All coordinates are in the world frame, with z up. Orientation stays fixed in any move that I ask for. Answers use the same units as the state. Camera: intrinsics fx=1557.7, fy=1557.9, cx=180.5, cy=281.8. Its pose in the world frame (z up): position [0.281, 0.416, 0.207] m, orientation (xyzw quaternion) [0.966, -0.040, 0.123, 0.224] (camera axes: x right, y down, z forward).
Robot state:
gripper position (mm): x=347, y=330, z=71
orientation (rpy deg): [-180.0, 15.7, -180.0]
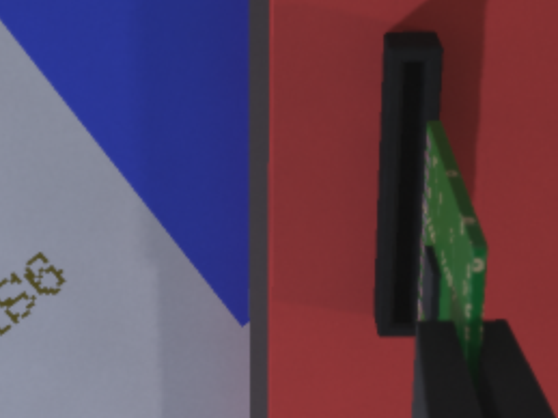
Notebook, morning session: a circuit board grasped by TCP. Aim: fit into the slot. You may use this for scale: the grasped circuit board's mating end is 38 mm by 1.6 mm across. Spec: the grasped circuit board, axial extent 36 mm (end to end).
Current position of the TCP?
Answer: x=347, y=330, z=71
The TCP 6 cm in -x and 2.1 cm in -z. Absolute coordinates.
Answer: x=287, y=330, z=50
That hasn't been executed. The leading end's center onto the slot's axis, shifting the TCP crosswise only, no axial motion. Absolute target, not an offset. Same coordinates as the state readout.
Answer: x=347, y=330, z=71
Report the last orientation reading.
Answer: [-180.0, 15.7, -180.0]
